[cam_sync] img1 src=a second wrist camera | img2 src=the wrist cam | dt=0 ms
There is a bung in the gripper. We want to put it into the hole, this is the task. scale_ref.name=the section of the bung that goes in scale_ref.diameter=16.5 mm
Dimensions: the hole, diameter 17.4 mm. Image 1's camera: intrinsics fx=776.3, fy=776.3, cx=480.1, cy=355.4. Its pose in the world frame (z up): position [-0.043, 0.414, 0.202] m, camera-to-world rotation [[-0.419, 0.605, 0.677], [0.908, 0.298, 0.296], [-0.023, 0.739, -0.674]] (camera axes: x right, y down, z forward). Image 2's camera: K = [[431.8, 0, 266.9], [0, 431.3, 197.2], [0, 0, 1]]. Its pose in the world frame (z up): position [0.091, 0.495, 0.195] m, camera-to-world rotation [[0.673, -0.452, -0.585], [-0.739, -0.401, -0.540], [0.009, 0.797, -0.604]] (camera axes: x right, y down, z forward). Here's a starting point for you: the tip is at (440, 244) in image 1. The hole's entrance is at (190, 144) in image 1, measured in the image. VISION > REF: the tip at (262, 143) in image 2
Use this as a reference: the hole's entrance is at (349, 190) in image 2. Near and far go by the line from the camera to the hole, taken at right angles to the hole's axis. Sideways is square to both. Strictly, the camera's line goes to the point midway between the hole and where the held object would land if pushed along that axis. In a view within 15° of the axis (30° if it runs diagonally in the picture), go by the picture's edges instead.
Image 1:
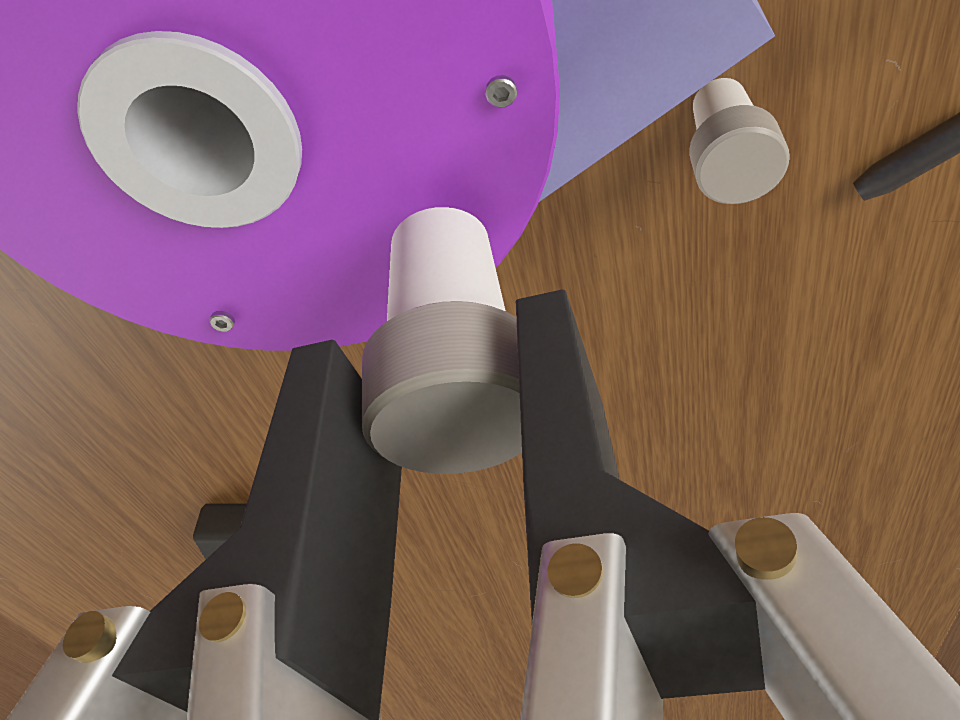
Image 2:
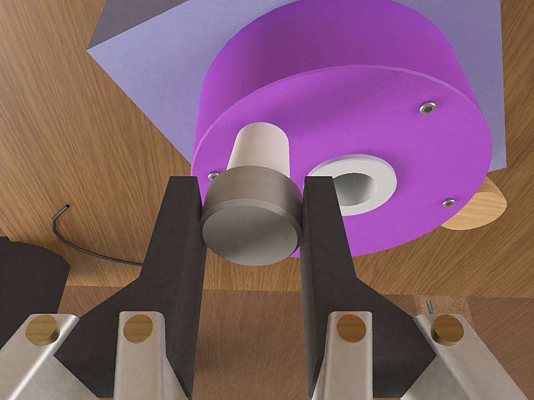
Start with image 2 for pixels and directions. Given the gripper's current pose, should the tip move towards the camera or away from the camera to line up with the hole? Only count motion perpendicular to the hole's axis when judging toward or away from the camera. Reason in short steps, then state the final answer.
Image 2: tip at (262, 143), hole at (349, 190)
Image 1: tip at (440, 244), hole at (190, 144)
Let g be the gap along the axis, d the offset away from image 2's camera, and s the offset to the right in image 2
s ≈ -24.4 mm
In image 2 it looks -16.2 mm out along the axis: 0.8 g + 0.6 d + 0.07 s = -16.2
In image 1 it looks 36.3 mm across the axis (right is positive): -0.87 d - 0.49 s = 36.3
Solving: g = 2.9 mm, d = -28.0 mm
So: away

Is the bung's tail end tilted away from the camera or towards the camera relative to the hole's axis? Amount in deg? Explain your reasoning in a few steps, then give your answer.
Tip at (262, 143)
30 mm back along its center line: (251, 228)
If it were straight, that would be at (262, 237)
The difference has a component of 9.2 px towards the camera
At about 2.43 px/mm, that's 9.2 / 2.43 = 3.8 mm
Its tail end leans asin(3.8 / 30) = 7° that way, so its tip points away from the camera
So: towards, 7°

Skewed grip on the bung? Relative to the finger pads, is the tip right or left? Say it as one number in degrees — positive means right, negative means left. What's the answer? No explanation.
4

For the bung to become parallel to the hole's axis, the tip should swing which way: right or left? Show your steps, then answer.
Tip at (262, 143)
30 mm back along its center line: (251, 228)
If it were straight, that would be at (262, 237)
The difference has a component of 9.0 px left
At about 4.35 px/mm, that's 9.0 / 4.35 = 2.1 mm
Its tail end leans asin(2.1 / 30) = 4° that way, so its tip points right
So: left

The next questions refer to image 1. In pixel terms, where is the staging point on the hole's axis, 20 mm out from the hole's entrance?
(144, 236)

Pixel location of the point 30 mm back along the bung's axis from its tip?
(454, 412)

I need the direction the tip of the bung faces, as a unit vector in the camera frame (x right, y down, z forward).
[-0.09, -0.79, 0.61]

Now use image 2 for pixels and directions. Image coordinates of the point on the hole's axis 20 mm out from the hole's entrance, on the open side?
(358, 243)

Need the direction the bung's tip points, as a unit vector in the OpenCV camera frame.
[0.08, -0.72, 0.69]

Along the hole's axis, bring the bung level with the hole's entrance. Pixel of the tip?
(262, 136)

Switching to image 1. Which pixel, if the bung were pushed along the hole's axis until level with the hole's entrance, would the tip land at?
(441, 232)
